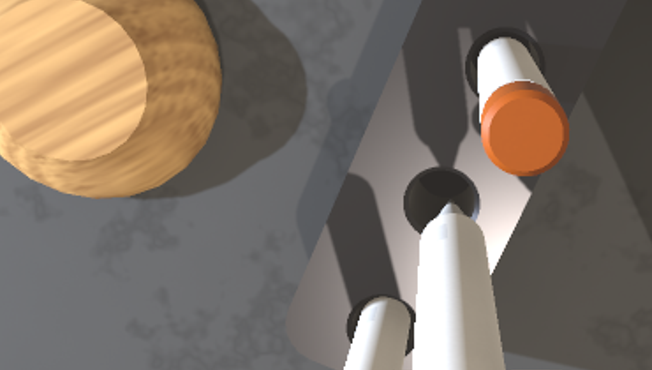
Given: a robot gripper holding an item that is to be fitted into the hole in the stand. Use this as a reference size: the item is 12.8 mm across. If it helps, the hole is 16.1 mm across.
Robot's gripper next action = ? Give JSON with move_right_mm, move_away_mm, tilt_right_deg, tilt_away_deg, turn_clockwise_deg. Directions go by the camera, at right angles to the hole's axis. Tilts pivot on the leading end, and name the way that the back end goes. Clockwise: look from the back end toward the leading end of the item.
{"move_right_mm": -2.1, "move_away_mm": 3.2, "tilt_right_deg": -2, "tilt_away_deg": 0, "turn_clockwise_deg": 0}
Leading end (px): (450, 202)
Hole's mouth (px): (441, 203)
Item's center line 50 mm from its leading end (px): (454, 280)
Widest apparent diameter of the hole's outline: 67 px
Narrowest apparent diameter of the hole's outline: 64 px
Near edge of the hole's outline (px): (444, 171)
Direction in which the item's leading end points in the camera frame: [-0.03, -0.29, 0.96]
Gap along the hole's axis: 0.93 cm
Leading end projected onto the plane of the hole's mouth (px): (451, 192)
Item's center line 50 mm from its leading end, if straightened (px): (444, 278)
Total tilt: 2.0°
